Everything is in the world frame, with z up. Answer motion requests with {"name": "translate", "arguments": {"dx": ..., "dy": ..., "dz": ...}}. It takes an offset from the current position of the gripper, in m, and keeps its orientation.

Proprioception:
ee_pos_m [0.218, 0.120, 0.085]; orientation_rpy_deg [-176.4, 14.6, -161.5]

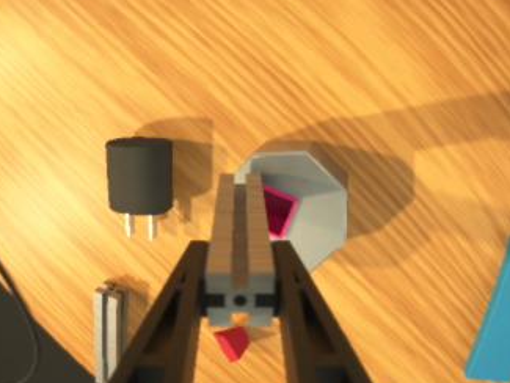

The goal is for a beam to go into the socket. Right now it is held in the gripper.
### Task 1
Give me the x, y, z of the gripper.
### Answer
[0.218, 0.120, 0.085]

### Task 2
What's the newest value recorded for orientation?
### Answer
[-176.4, 14.6, -161.5]

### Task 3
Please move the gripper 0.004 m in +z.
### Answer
{"name": "translate", "arguments": {"dx": 0.000, "dy": 0.000, "dz": 0.004}}
